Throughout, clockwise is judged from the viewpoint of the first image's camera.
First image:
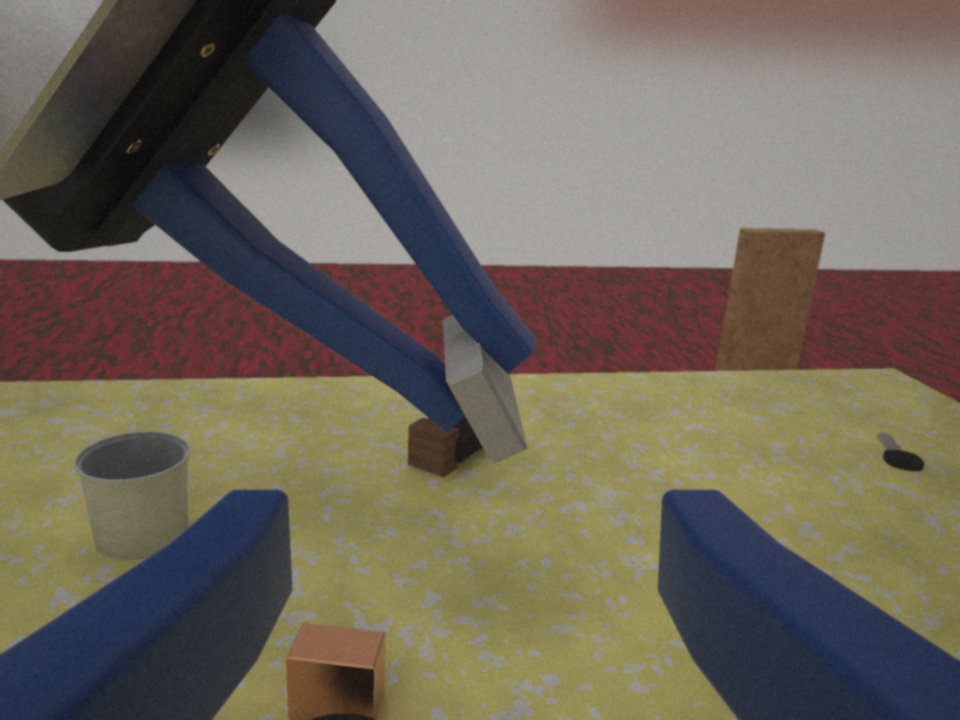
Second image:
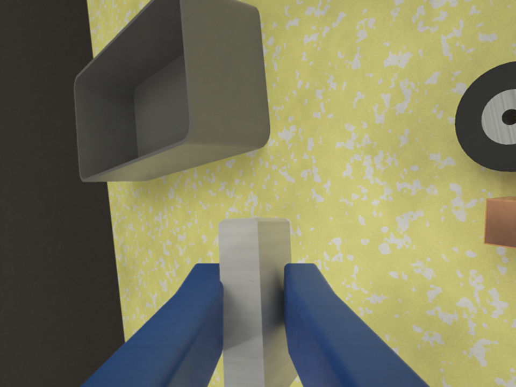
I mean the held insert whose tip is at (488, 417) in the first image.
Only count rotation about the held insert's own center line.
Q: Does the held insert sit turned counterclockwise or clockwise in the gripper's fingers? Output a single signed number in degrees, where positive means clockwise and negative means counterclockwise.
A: +21

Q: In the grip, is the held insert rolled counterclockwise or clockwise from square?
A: Clockwise
